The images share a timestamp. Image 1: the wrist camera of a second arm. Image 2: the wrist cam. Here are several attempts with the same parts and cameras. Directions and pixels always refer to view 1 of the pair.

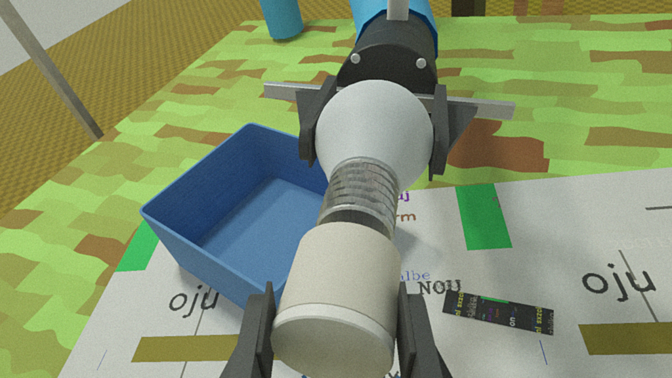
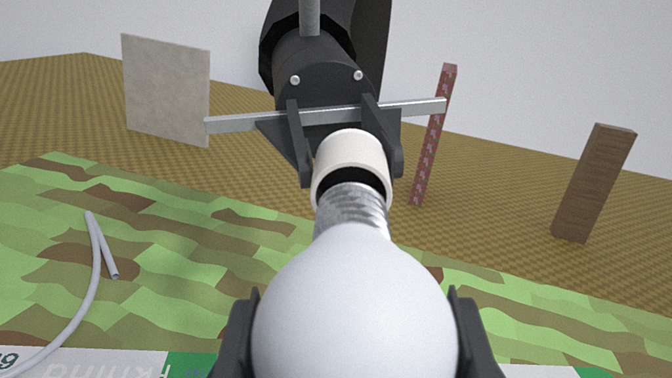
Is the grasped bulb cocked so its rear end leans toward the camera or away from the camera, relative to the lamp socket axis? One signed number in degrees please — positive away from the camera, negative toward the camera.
0
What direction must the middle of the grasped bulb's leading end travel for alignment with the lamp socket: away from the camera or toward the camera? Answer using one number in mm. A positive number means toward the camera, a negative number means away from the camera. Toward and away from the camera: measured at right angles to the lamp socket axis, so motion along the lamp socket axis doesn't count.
0.0
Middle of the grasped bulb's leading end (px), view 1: (353, 236)
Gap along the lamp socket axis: 9.2 mm

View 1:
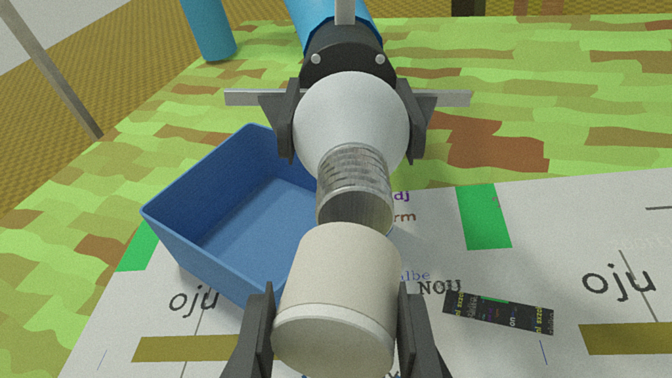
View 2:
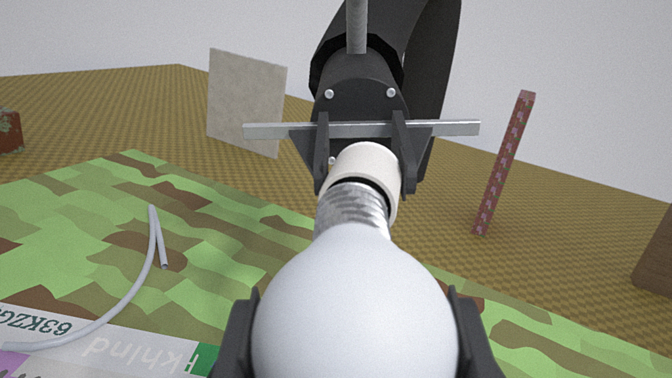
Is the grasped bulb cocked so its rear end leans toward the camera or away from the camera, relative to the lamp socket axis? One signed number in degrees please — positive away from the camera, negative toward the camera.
4
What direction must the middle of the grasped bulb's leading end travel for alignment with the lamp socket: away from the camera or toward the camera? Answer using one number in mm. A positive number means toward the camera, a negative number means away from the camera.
-5.0
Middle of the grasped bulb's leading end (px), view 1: (355, 220)
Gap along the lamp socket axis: 11.6 mm

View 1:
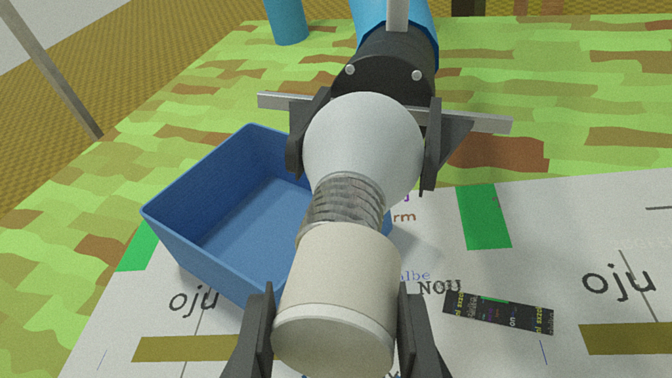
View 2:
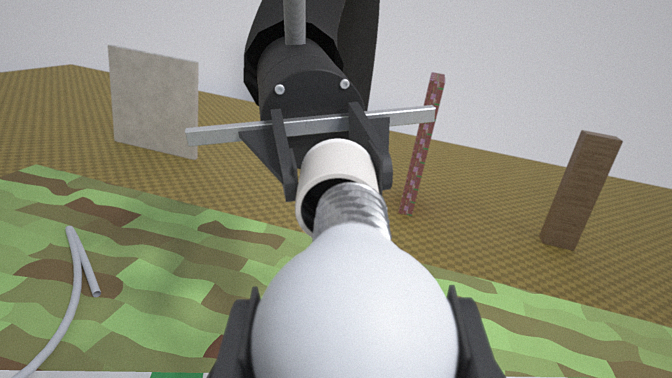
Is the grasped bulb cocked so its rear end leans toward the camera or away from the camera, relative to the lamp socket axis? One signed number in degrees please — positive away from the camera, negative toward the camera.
1
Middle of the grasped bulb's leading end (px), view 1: (333, 255)
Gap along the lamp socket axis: 0.6 mm

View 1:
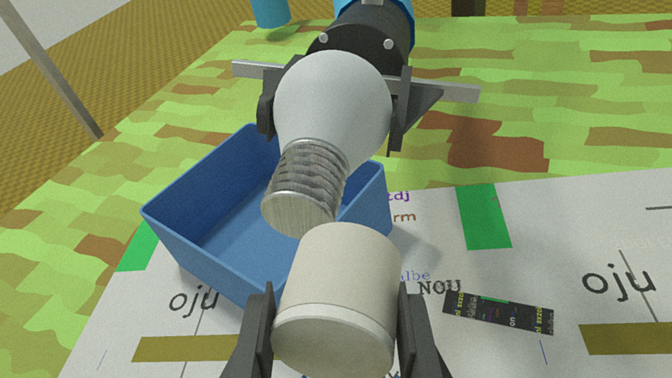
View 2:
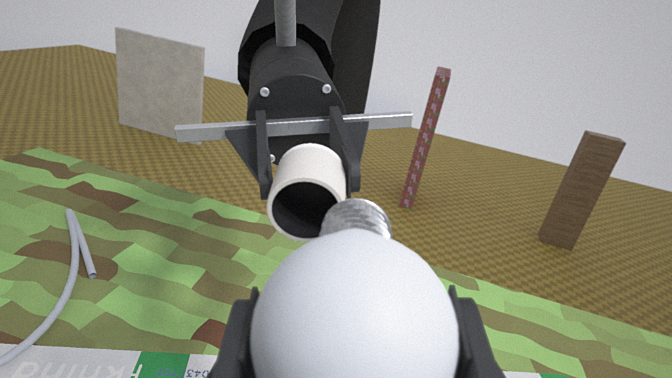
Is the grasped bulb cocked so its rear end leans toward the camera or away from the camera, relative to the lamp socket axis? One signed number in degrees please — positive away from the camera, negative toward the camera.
-9
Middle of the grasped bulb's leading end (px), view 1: (296, 219)
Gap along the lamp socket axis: 12.6 mm

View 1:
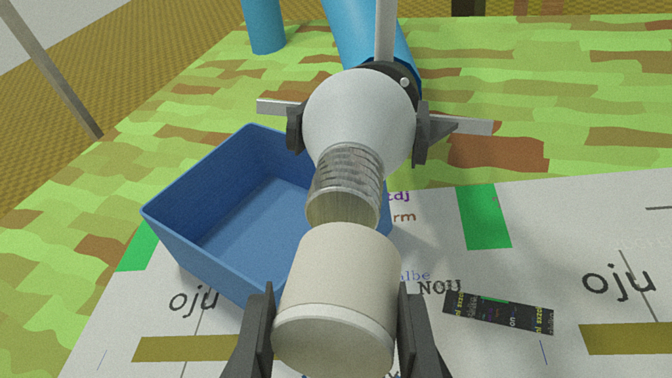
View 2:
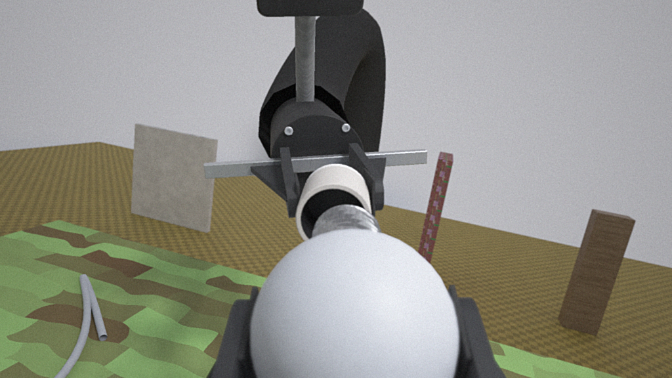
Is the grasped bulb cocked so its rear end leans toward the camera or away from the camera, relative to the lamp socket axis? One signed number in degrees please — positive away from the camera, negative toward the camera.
0
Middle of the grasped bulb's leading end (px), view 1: (341, 217)
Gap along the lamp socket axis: 16.5 mm
